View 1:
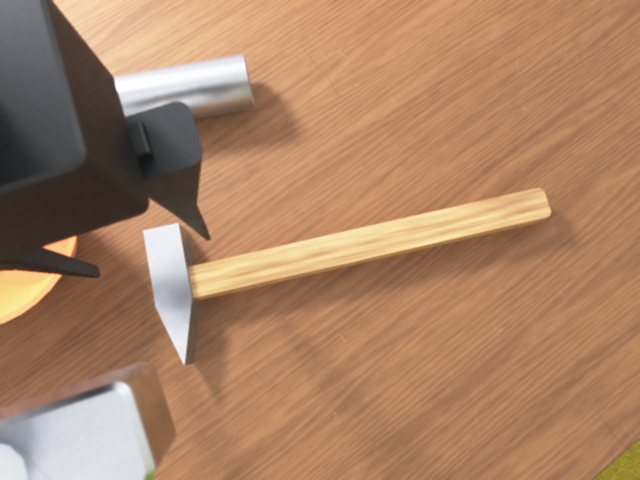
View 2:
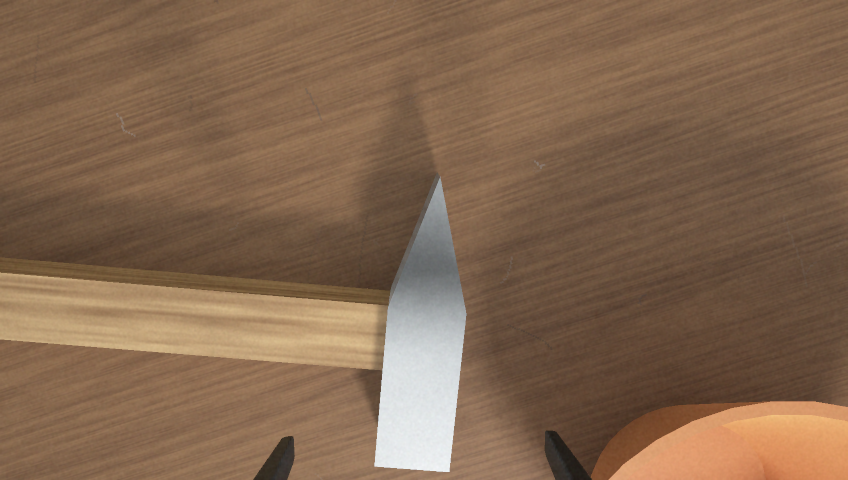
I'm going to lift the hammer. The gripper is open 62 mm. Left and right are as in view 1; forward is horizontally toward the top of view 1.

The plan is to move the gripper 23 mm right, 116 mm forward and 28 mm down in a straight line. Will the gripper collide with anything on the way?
Yes
